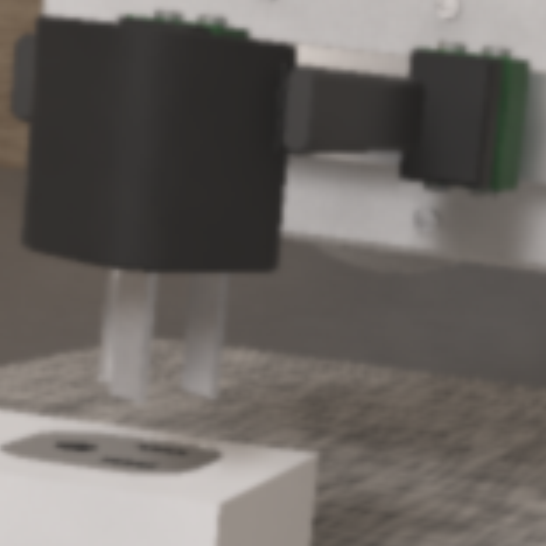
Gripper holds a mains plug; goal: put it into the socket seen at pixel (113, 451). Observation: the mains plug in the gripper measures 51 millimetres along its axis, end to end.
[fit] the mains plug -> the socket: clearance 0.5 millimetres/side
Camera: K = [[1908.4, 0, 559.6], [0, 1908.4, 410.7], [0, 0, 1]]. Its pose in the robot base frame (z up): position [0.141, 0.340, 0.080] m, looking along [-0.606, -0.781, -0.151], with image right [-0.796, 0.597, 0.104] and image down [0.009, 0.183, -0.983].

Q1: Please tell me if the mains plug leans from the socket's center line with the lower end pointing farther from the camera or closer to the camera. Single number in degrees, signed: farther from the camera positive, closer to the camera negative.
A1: +0.7
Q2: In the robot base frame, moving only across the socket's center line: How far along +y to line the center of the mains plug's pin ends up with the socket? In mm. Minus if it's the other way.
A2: -13.7
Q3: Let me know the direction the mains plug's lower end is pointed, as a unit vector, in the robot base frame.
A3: [0.00, -0.01, -1.00]
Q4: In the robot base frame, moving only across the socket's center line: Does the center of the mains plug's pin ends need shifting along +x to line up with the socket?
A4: No
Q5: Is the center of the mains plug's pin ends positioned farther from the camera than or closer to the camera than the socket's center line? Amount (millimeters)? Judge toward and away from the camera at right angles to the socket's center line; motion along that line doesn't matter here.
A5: Can't tell exactly from this view: somewhere between 22.0 mm closer and 10.0 mm closer. I'd look again from closer, or from another side.
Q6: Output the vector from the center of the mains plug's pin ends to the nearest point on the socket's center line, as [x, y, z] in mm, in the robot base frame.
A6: [-2.8, -13.7, 0.0]
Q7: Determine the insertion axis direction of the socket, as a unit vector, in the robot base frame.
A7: [0.00, 0.00, -1.00]
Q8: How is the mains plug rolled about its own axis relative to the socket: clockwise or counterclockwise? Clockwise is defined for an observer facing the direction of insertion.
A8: Clockwise
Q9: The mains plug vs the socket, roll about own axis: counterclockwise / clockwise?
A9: Clockwise
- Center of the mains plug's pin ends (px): (141,390)
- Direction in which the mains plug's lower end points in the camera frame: [-0.11, 0.98, 0.16]
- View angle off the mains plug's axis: 80.1°
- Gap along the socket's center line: 11.7 mm
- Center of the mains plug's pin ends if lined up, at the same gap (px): (119,374)
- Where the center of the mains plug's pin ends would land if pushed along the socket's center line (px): (135,471)
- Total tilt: 0.8°
